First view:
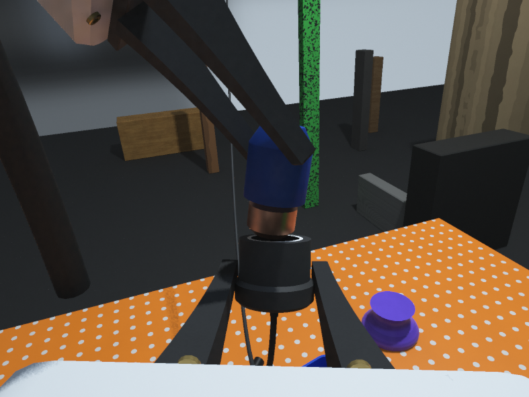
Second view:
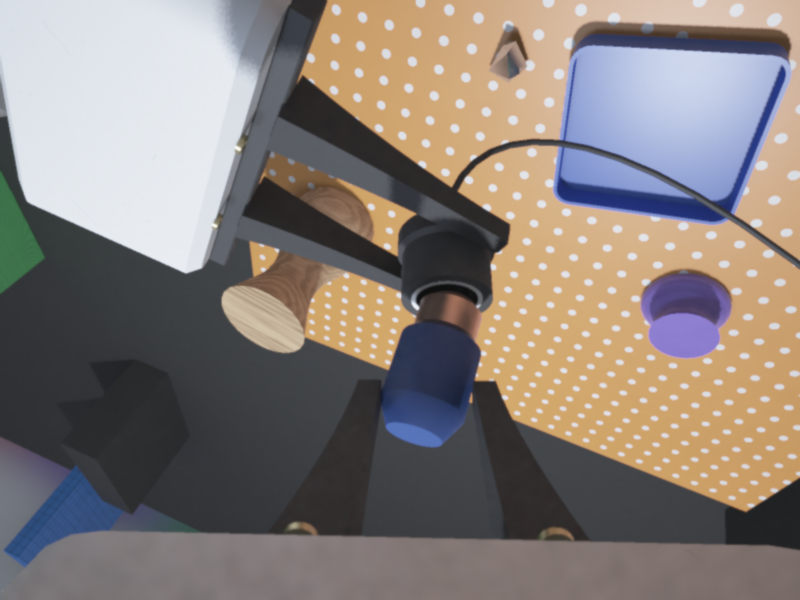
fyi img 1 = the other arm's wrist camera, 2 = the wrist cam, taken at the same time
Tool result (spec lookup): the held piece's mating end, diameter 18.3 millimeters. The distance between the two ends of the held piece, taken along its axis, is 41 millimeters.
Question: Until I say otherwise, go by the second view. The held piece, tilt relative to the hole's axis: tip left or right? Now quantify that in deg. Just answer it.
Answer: Right, 15.5 degrees

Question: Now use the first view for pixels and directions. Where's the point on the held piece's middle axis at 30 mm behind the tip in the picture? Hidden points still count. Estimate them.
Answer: (279, 155)

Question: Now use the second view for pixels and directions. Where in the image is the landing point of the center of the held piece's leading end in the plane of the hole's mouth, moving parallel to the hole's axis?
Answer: (453, 297)

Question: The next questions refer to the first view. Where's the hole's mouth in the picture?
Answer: (275, 237)

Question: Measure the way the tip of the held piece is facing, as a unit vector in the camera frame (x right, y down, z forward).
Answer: [-0.12, 0.95, 0.28]

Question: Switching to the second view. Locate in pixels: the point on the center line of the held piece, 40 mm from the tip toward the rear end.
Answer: (414, 432)

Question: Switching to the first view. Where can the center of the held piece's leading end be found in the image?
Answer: (269, 232)

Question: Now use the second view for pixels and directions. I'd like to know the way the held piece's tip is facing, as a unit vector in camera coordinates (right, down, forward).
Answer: [0.29, -0.82, 0.48]

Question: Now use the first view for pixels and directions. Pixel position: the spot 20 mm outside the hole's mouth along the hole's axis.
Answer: (275, 185)

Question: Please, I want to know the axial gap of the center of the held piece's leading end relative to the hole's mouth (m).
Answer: 0.002 m

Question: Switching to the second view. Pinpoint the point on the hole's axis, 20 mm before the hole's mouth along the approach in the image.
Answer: (448, 362)

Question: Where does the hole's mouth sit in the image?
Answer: (446, 300)

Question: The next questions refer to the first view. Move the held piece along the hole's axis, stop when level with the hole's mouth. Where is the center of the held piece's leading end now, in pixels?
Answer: (269, 237)

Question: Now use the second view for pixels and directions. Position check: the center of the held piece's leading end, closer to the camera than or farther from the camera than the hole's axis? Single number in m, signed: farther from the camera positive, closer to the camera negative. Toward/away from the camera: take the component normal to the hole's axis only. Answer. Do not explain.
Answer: -0.001

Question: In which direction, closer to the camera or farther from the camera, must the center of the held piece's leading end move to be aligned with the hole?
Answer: Farther

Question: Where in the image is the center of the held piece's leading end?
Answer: (453, 303)

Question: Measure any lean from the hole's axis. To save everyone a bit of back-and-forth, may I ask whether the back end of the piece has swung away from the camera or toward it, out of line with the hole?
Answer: Toward
